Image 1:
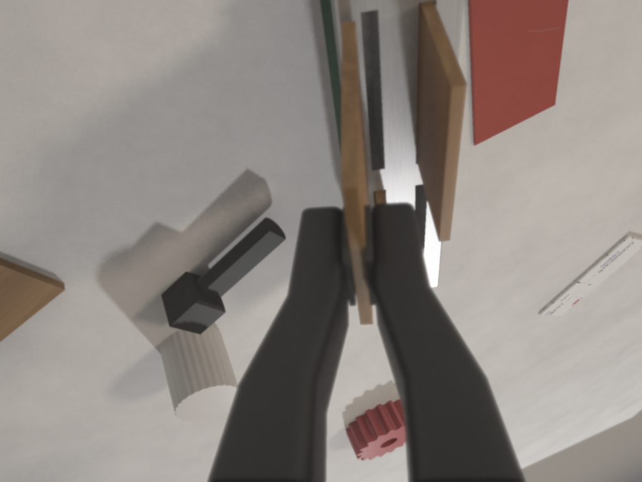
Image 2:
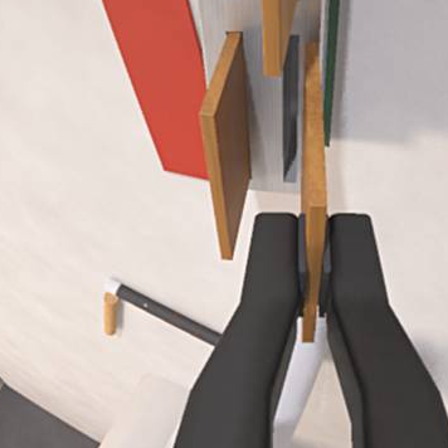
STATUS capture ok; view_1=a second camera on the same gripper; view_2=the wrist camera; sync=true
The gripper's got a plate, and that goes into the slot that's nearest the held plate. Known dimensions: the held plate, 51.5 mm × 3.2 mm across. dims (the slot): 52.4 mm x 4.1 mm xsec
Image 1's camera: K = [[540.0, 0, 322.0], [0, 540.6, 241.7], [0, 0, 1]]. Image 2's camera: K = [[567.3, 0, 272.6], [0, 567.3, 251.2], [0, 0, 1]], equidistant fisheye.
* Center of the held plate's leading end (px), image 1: (356, 108)
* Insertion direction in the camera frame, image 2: [0.13, -0.81, 0.58]
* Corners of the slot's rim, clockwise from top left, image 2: (281, 33), (299, 34), (296, 183), (282, 182)
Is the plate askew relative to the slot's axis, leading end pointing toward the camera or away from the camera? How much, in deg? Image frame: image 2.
Away, 1°
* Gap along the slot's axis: 1.9 mm
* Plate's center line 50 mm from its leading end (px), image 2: (312, 282)
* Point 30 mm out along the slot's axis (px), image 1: (392, 182)
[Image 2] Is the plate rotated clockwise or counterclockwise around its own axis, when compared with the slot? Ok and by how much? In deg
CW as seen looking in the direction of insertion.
0°
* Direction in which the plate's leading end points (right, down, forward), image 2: [0.02, -0.81, 0.59]
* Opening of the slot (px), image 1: (374, 101)
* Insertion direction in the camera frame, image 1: [-0.08, -0.79, 0.60]
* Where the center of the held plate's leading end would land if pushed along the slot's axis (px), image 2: (309, 118)
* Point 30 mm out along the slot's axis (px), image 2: (275, 200)
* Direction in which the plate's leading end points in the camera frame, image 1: [0.02, -0.81, 0.59]
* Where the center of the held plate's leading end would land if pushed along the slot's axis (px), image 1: (355, 104)
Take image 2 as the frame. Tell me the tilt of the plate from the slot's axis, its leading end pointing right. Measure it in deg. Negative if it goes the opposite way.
-6
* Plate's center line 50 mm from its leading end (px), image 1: (359, 263)
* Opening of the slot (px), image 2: (290, 116)
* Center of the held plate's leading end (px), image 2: (308, 123)
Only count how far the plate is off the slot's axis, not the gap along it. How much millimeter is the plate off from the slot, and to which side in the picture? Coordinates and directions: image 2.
5.1 mm to the right
